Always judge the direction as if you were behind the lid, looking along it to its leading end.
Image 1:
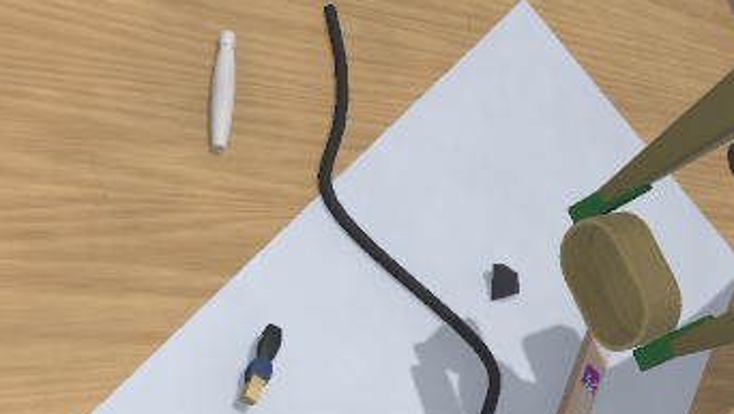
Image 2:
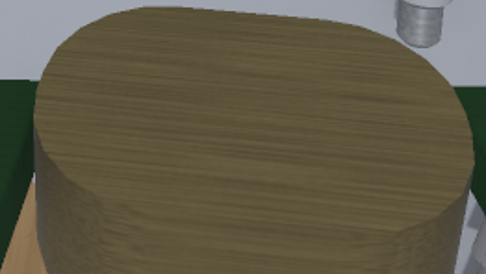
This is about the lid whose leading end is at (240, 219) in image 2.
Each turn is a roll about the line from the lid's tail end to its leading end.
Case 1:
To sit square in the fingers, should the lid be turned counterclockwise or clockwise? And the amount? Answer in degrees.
4° counterclockwise

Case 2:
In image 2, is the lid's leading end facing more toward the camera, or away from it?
Away
